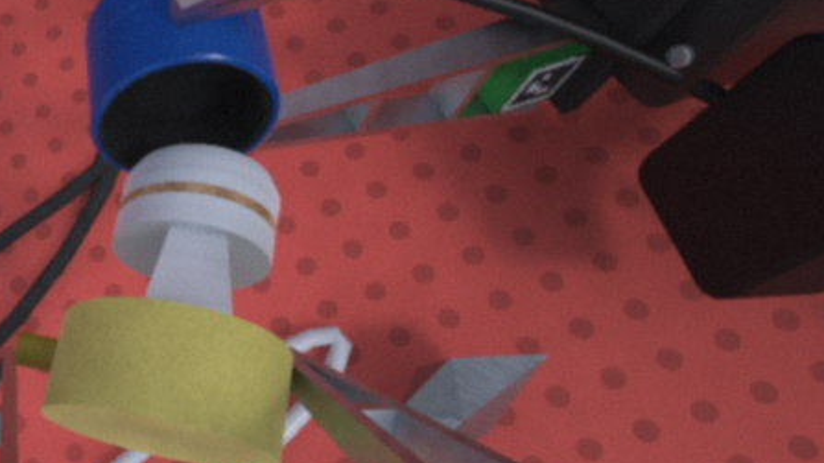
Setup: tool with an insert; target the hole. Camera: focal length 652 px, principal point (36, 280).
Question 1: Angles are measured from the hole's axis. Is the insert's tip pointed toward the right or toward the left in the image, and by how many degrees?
Toward the right, 16°

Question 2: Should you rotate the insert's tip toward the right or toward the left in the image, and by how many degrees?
Toward the left, 16°

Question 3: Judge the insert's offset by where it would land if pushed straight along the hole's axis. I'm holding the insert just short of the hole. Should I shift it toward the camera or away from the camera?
I should shift it toward the camera.

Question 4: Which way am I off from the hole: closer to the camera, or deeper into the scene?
Deeper into the scene.

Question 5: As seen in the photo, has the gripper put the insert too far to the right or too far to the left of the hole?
It has put it too far to the right.
